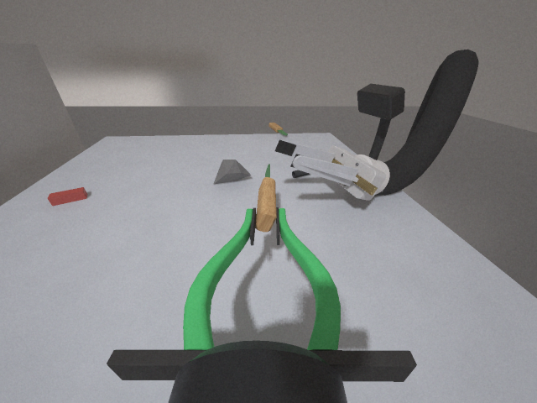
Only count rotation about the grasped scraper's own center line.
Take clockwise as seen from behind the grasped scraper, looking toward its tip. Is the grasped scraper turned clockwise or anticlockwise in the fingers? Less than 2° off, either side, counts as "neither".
Clockwise

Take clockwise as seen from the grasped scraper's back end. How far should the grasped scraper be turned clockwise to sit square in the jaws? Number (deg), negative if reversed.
-21
